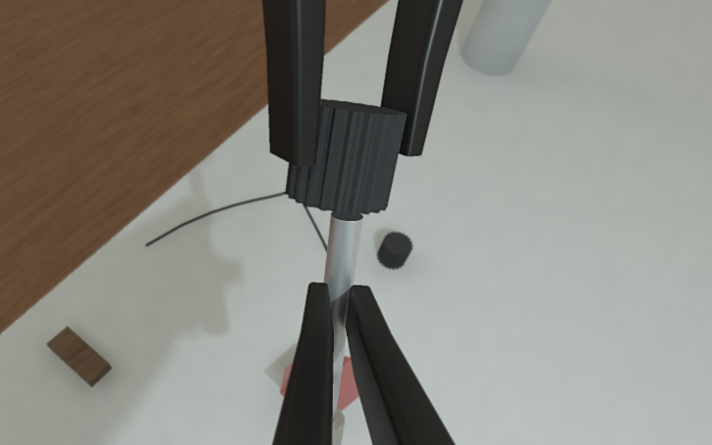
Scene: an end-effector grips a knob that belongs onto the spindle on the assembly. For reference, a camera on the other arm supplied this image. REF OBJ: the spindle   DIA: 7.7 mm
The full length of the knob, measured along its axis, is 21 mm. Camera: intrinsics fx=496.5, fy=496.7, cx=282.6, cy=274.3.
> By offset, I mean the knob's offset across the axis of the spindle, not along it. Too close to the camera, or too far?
Too far.
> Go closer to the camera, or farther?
Closer.
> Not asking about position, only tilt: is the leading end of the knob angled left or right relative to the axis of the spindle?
Left
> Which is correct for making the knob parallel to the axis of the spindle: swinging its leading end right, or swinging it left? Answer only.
Right
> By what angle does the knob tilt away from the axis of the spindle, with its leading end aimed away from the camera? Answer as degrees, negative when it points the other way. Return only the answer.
-4
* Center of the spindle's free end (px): (347, 215)
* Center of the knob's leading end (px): (335, 198)
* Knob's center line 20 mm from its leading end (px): (350, 112)
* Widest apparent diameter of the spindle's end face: 32 px
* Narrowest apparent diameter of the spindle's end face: 11 px
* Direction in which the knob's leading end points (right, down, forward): [-0.12, 0.91, 0.41]
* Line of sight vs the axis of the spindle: 70°
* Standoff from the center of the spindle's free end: 2.4 mm
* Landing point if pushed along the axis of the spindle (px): (334, 207)
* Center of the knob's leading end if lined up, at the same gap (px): (348, 205)
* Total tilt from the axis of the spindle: 5°
